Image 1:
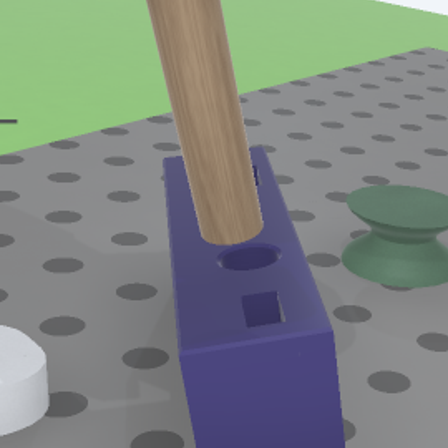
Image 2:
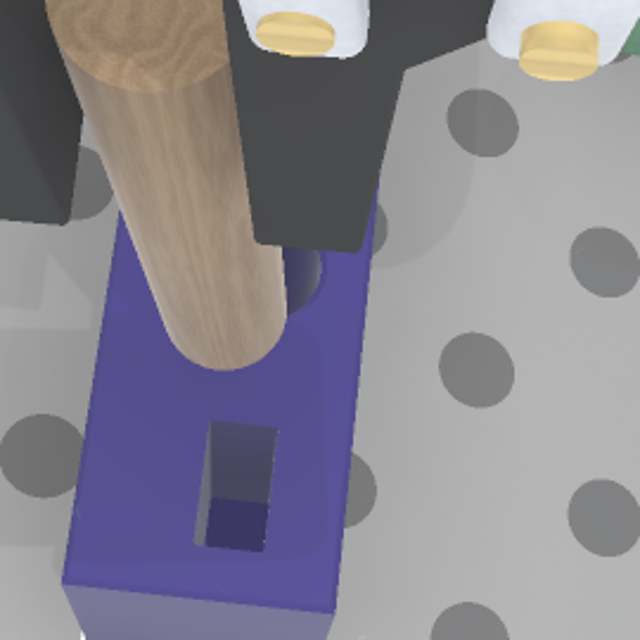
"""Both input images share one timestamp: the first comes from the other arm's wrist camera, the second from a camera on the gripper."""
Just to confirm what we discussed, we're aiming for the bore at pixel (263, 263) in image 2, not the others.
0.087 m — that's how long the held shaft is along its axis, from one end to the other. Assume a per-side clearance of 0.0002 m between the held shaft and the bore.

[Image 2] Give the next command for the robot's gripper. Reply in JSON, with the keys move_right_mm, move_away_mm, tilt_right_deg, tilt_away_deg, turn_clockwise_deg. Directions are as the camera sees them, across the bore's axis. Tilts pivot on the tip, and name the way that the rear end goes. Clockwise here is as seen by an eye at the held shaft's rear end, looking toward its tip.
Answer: {"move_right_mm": 5.0, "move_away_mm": 13.5, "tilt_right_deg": 4, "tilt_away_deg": 6, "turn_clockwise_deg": 0}
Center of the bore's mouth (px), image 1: (249, 256)
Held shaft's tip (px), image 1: (232, 228)
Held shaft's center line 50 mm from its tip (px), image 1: (192, 43)
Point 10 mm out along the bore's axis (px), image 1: (244, 223)
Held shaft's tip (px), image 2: (225, 310)
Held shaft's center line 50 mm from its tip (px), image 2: (193, 170)
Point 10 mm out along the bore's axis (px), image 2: (266, 233)
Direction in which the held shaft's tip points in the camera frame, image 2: [-0.03, 0.18, 0.98]
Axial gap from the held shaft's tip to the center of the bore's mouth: 14.8 mm
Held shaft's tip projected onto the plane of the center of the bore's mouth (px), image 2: (224, 350)
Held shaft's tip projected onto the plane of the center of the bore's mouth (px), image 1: (239, 278)
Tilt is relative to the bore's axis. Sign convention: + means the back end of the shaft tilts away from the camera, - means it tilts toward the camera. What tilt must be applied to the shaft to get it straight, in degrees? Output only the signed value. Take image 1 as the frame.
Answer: +6.8
